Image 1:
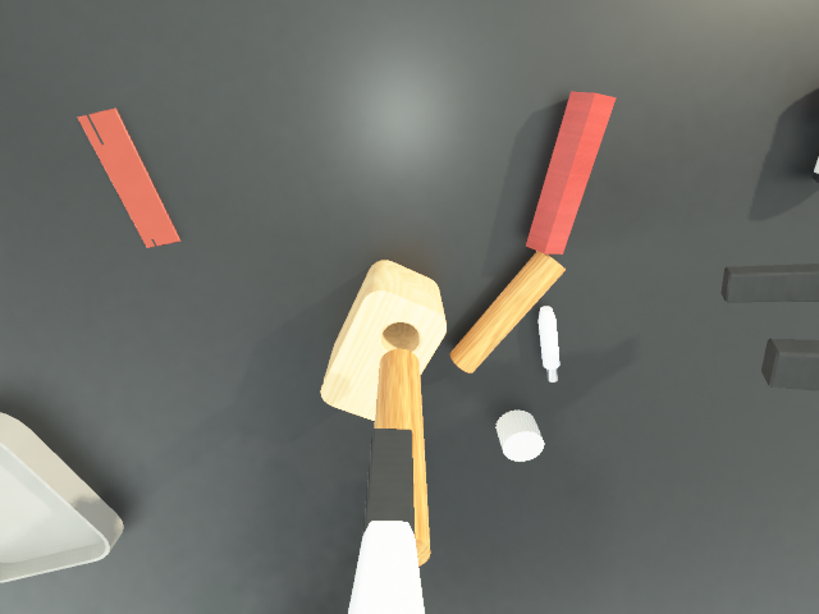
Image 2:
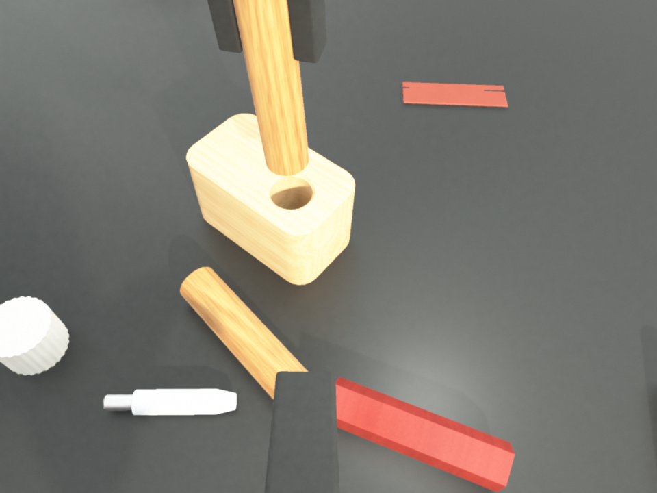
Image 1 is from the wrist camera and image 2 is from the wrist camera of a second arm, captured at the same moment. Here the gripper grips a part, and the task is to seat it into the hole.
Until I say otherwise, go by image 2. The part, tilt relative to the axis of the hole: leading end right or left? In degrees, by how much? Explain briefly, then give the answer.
Leading end at [287, 160]
50 mm back along its center line: [268, 35]
If it were straight, that would be at [280, 37]
The difference has a component of 11.9 px left
At about 3.55 px/mm, that's 11.9 / 3.55 = 3.4 mm
Its back end leans asin(3.4 / 50) = 4° that way, so its leading end points right
=> right, 4 degrees

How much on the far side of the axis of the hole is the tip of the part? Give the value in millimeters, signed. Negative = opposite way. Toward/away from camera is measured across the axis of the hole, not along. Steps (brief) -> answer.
Image 2: leading end at [287, 160], hole at [291, 191]
Image 1: leading end at [399, 364], hole at [400, 340]
Let g be the gap along the axis, d the offset away from image 2's camera, and s the offset to the right in image 2
s ≈ -0.8 mm
In image 2 it looks 11.2 mm out along the axis: 0.64 g + 0.77 d = 11.2
In image 1 it looks -0.3 mm across the axis (right is positive): -0.95 d - 0.32 s = -0.3
Solving: g = 16.8 mm, d = 0.6 mm
=> 0.6

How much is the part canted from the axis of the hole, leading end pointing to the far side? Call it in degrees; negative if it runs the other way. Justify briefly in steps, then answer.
If it were straight, the part would be seen about 43° from end-on
It's seen about 45° from end-on
Its back end leans 45 - 43 = 2° to the far side, so its leading end points to the near side
=> -2
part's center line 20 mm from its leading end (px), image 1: [399, 401]
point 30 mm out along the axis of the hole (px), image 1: [400, 384]
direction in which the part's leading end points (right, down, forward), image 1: [-0.01, -0.51, 0.86]
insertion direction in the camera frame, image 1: [-0.02, -0.45, 0.89]
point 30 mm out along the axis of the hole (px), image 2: [288, 134]
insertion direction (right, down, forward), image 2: [-0.02, 0.56, 0.83]
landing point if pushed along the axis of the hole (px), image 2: [289, 190]
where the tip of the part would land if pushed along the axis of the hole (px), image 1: [399, 342]
